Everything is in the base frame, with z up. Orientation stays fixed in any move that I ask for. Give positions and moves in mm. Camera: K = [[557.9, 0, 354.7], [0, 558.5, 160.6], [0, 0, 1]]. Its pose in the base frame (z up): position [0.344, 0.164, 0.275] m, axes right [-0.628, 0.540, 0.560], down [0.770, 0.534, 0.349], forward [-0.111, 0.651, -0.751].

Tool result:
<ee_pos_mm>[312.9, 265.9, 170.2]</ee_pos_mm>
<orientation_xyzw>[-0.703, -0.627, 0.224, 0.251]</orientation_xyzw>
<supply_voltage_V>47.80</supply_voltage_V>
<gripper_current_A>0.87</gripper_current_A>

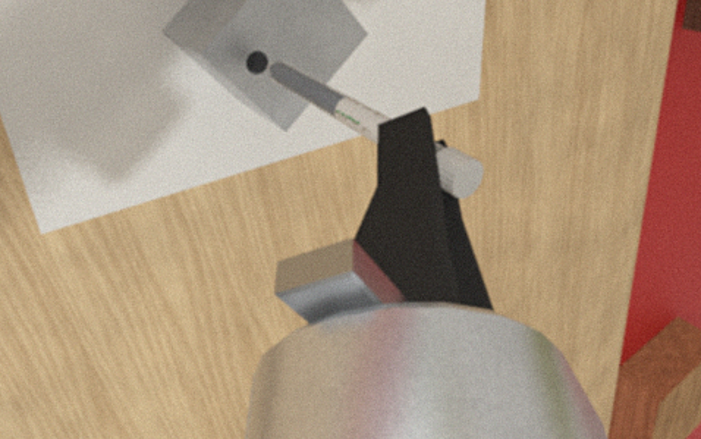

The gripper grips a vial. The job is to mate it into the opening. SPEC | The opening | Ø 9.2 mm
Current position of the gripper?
[312.9, 265.9, 170.2]
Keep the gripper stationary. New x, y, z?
[312.9, 265.9, 170.2]
